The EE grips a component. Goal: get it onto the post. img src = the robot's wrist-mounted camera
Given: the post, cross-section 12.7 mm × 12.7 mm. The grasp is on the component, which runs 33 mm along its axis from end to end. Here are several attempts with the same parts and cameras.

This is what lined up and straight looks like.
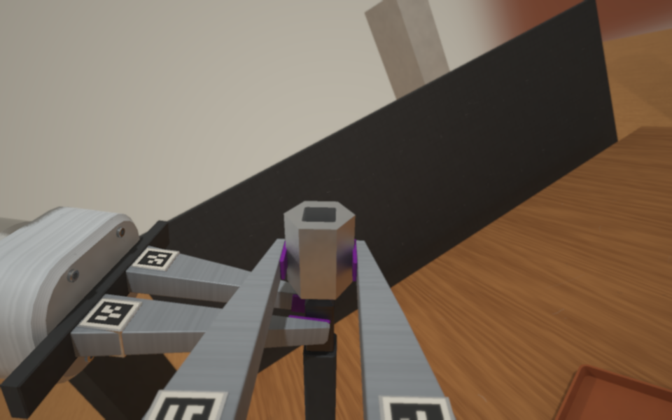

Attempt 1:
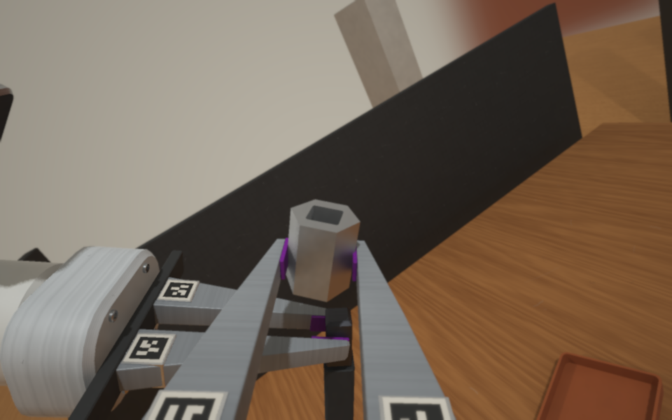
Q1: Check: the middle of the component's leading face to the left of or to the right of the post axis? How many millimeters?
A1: Left, 10 mm

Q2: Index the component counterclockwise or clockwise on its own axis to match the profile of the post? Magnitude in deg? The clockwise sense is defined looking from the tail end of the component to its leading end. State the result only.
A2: Counterclockwise, 14 degrees

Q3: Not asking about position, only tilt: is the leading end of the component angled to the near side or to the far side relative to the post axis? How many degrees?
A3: 0 degrees

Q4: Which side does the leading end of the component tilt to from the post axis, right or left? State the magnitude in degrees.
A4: Left, 7 degrees

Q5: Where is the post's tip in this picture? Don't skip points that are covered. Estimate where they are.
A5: (338, 314)

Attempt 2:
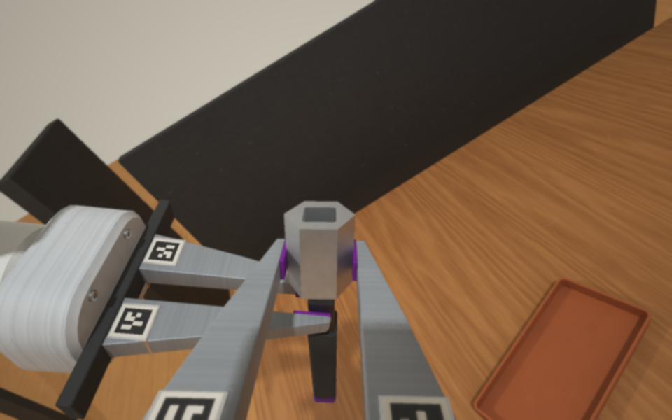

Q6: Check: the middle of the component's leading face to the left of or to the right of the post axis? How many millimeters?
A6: 0 mm

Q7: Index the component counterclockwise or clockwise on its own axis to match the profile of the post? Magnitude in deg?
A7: Clockwise, 1 degree

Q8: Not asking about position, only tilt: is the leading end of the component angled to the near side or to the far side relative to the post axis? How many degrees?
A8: Near side, 19 degrees

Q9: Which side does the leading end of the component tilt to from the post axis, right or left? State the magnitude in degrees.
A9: Left, 1 degree

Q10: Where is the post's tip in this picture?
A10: (321, 291)

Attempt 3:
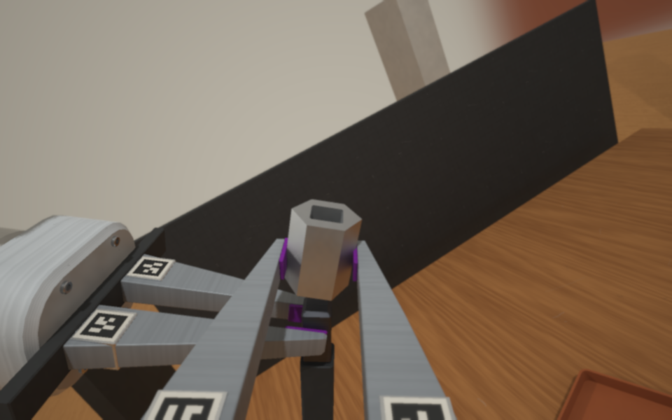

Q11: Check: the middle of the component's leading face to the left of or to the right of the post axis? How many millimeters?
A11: 0 mm

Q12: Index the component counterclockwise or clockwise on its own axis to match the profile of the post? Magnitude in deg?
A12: 0 degrees

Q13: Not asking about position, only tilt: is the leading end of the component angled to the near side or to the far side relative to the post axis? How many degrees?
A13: Near side, 1 degree

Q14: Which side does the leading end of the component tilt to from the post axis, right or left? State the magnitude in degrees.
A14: Left, 8 degrees

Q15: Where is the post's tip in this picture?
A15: (317, 304)

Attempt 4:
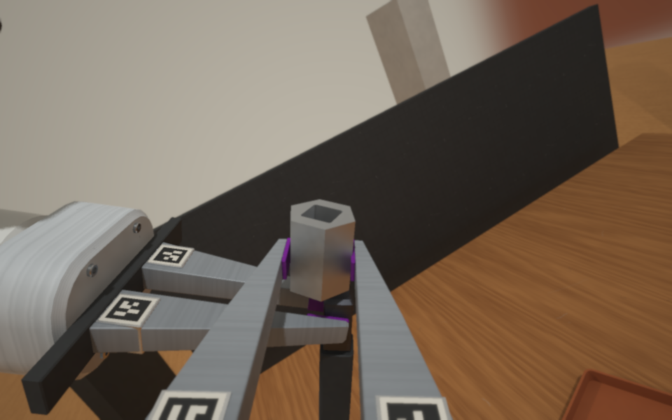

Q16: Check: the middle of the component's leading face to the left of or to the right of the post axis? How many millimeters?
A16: Left, 9 mm

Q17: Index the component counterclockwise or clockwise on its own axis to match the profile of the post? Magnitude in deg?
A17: Counterclockwise, 23 degrees

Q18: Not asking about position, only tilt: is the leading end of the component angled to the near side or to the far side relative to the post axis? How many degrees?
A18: Near side, 1 degree

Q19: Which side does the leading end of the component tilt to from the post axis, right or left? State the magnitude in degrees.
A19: Left, 2 degrees

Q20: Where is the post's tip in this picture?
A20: (338, 292)

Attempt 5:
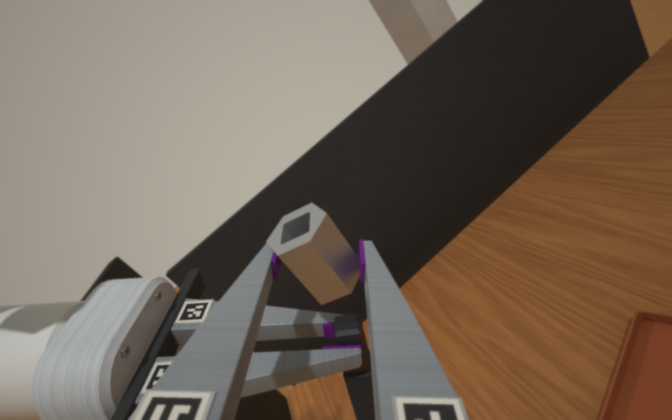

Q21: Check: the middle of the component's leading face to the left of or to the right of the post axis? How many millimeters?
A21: 0 mm

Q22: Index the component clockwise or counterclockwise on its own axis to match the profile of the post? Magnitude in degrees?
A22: 0 degrees

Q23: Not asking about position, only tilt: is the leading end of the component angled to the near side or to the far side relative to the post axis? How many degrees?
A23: Far side, 3 degrees

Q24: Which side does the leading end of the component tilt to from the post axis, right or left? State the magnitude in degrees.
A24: Right, 18 degrees

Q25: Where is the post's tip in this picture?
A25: (346, 322)

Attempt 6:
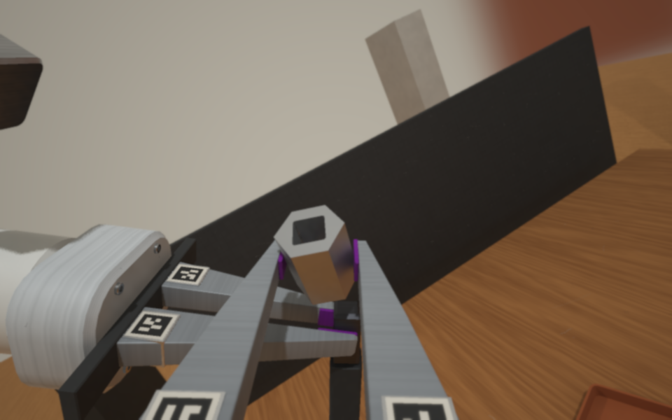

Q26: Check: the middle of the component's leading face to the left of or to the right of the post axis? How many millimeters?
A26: Left, 9 mm

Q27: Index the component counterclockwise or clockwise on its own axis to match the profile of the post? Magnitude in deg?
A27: Clockwise, 3 degrees

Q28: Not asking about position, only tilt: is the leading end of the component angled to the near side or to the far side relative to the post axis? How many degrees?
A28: Far side, 21 degrees

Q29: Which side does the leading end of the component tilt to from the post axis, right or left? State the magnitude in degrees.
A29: Right, 13 degrees

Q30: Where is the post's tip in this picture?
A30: (347, 307)

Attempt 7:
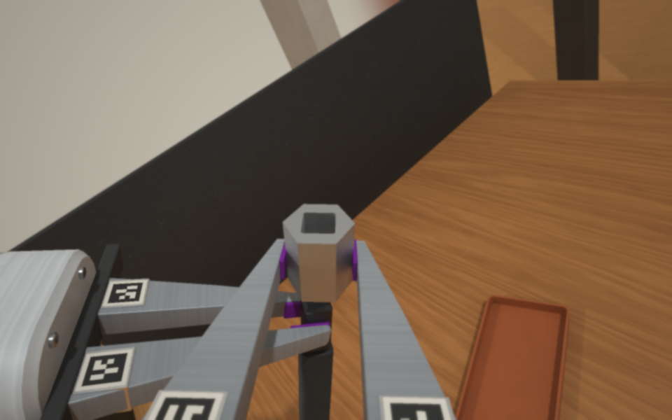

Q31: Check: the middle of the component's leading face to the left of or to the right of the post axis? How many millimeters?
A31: Right, 2 mm

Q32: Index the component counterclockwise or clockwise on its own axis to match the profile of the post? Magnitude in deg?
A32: Counterclockwise, 17 degrees

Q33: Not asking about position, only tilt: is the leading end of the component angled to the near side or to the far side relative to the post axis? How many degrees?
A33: Far side, 5 degrees

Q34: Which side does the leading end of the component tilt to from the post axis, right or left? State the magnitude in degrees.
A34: Right, 2 degrees

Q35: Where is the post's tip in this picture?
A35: (316, 299)
